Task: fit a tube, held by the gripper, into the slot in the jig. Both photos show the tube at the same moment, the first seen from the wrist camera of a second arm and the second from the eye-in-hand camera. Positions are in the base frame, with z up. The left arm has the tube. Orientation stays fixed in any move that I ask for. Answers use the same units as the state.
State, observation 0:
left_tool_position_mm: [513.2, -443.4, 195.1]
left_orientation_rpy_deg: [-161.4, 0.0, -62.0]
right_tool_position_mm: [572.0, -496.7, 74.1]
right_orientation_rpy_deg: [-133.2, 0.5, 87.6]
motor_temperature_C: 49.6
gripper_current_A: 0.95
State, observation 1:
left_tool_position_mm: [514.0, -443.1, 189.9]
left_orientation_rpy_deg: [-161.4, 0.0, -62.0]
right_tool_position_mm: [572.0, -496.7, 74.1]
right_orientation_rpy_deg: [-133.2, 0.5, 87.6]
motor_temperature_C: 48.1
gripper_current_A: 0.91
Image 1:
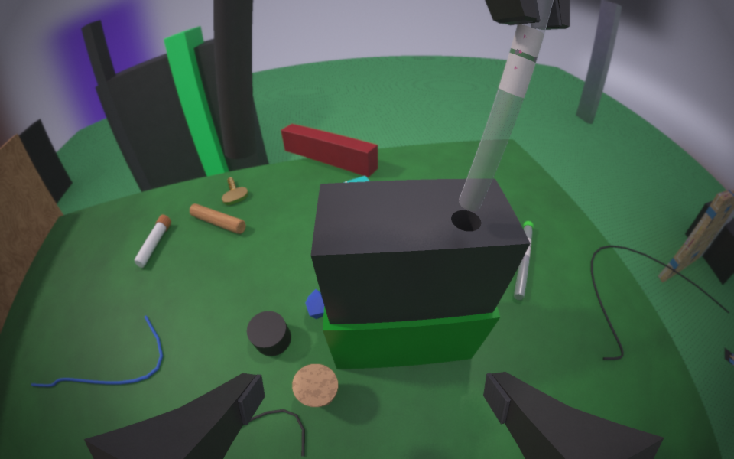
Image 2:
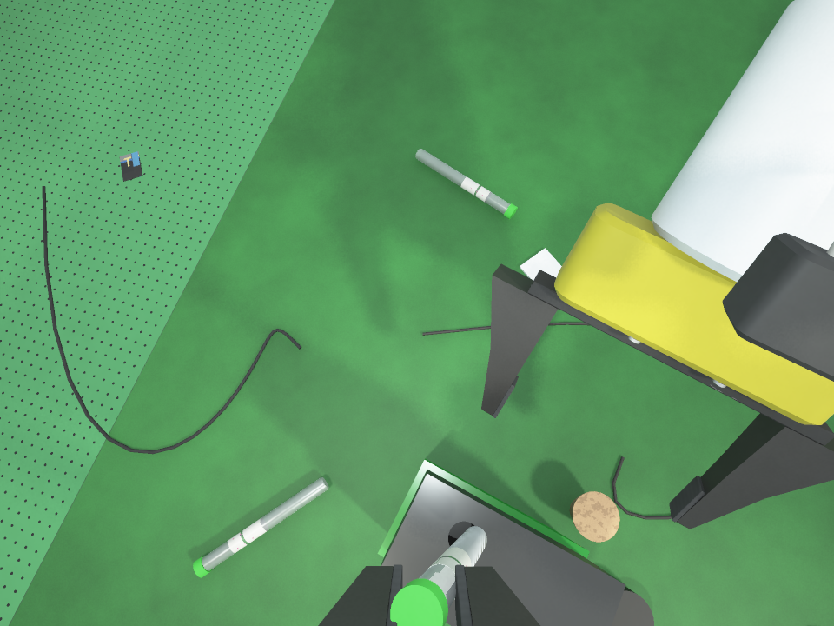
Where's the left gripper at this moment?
[514.0, -443.1, 189.9]

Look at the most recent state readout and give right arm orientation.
[-133.2, 0.5, 87.6]
